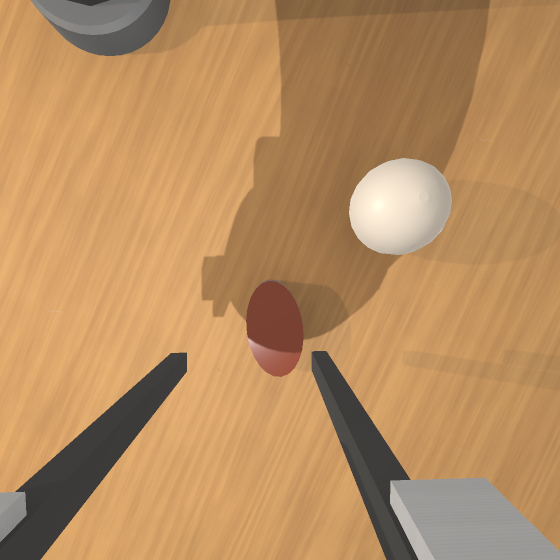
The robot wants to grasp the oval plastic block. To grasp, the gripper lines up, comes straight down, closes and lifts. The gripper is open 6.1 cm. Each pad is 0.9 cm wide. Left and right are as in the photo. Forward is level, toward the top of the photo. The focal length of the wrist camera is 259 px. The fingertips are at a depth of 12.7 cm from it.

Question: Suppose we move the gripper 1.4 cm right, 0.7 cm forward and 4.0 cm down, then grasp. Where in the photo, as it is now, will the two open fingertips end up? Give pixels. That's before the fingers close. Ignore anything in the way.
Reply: (229, 327) and (323, 326)

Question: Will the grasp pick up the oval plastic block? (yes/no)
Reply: no
